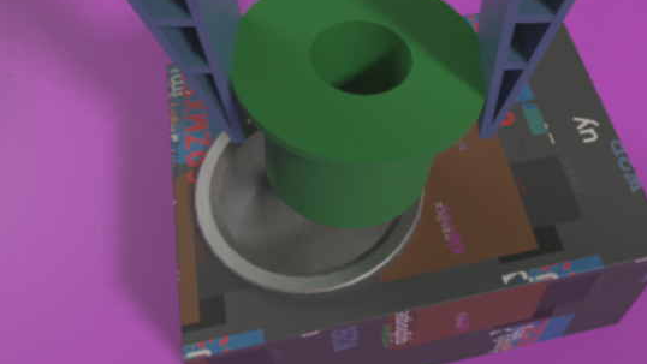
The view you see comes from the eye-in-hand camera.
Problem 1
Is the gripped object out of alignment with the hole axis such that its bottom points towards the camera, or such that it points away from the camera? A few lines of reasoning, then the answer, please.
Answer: Bottom at (347, 156)
30 mm back along its center line: (360, 61)
If it were straight, that would be at (340, 71)
The difference has a component of 8.8 px away from the camera
At about 4.3 px/mm, that's 8.8 / 4.3 = 2.0 mm
Its back end leans asin(2.0 / 30) = 4° that way, so its bottom points towards the camera
Answer: Towards
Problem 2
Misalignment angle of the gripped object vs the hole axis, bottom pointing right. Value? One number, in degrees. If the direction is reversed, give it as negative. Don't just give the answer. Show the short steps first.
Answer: Bottom at (347, 156)
30 mm back along its center line: (360, 61)
If it were straight, that would be at (340, 71)
The difference has a component of 22.0 px right
At about 5.45 px/mm, that's 22.0 / 5.45 = 4.0 mm
Its back end leans asin(4.0 / 30) = 8° that way, so its bottom points left
Answer: -8
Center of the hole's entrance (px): (310, 182)
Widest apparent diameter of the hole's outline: 183 px
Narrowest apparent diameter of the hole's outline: 158 px
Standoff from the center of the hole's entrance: 10.1 mm
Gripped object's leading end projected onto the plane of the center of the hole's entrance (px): (350, 179)
